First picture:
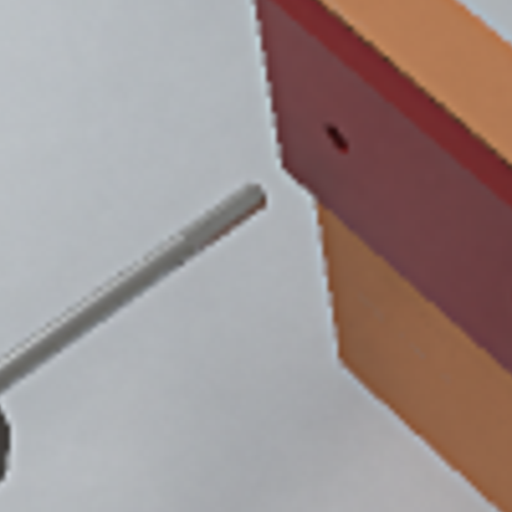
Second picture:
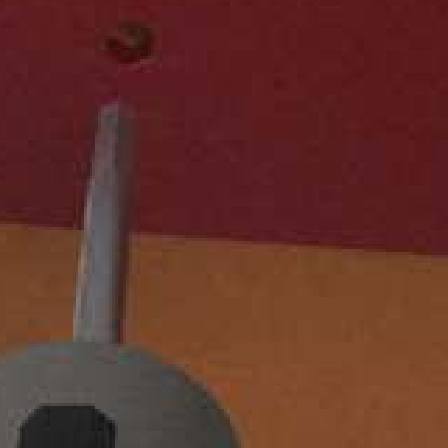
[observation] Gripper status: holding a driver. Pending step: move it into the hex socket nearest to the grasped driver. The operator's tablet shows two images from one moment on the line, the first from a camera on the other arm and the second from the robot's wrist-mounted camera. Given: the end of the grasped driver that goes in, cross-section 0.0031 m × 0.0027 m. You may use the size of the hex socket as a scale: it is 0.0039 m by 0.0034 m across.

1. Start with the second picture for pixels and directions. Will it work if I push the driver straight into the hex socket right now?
Yes. It's lined up and straight, so push it straight in.
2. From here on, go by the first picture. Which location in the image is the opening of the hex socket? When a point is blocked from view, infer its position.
[336, 139]
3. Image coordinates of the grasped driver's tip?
[259, 192]
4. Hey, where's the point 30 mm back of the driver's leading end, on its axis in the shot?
[33, 352]
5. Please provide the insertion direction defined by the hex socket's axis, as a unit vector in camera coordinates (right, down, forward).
[0.71, -0.56, 0.44]
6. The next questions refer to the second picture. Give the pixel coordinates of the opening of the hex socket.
[130, 44]
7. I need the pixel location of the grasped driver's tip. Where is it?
[117, 117]
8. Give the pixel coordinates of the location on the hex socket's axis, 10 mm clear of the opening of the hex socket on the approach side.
[124, 108]
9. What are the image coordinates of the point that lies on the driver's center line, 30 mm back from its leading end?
[95, 361]
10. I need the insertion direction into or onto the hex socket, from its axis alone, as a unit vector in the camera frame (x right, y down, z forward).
[0.13, -0.47, 0.87]
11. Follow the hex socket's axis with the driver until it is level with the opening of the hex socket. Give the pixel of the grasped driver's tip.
[123, 50]
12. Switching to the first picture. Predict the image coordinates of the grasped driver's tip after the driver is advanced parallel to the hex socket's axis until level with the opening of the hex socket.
[334, 139]
